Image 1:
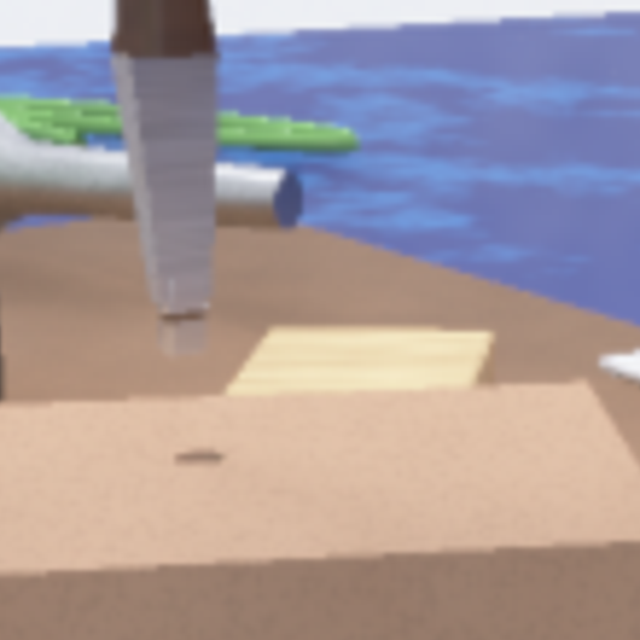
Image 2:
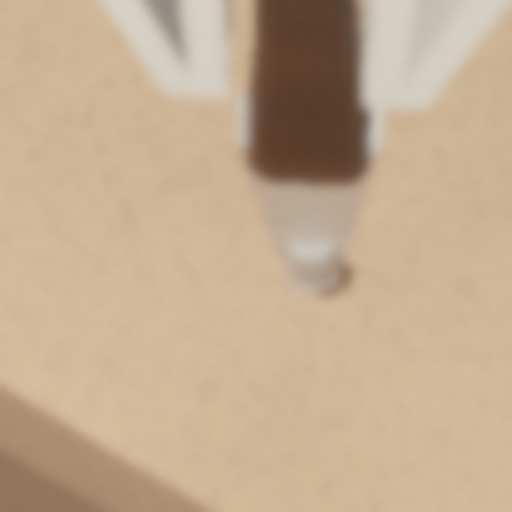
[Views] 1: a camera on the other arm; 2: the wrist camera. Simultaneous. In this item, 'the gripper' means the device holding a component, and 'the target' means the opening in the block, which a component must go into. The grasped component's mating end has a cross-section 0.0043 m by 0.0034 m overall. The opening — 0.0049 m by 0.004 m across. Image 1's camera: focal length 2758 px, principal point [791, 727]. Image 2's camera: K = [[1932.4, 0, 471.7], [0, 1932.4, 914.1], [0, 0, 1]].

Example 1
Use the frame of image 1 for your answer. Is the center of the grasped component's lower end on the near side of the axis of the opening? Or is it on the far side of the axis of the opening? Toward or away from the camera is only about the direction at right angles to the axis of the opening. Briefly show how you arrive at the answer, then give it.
Image 1: tip at [185, 352], opening at [199, 458]
Image 2: tip at [312, 267], opening at [325, 270]
Let g be the gap along the axis, d the offset away from image 1's camera, and s the offset to the right in image 1
s ≈ -0.7 mm
In image 1 it looks 10.0 mm out along the axis: 0.96 g + 0.27 d = 10.0
In image 2 it looks 0.1 mm out along the axis: 0.35 g - 0.82 d + 0.44 s = 0.1
Solving: g = 9.4 mm, d = 3.5 mm
Answer: far side
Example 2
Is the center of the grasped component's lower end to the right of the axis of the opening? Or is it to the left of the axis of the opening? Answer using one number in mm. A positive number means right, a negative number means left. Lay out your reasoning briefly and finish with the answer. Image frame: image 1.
Tip at [185, 352], opening at [199, 458]
Gap along the axis ≈ 9.4 mm
Pushed straight in, it lands at [191, 448]
Its miss has a component of 7.3 px left
Scale that way ≈ 10.74 px/mm
Offset = 7.3 / 10.74 = 0.7 mm
Answer: -0.7
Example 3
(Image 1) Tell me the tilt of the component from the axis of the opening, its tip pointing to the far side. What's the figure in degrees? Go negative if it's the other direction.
-2
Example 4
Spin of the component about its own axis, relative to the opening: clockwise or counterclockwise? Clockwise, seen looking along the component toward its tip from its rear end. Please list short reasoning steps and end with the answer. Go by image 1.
Across its tip, its midline runs from [165, 355] to [204, 349]
Matched to the opening, that would run from [162, 353] to [208, 351]
So it's rolled about 29° counterclockwise
Answer: counterclockwise
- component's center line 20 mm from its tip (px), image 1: [170, 137]
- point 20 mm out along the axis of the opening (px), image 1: [185, 248]
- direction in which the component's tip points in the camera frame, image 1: [-0.01, 0.94, 0.33]
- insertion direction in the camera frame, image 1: [-0.02, 0.93, 0.37]
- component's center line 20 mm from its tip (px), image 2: [310, 169]
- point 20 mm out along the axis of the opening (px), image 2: [330, 169]
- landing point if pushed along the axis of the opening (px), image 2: [310, 308]
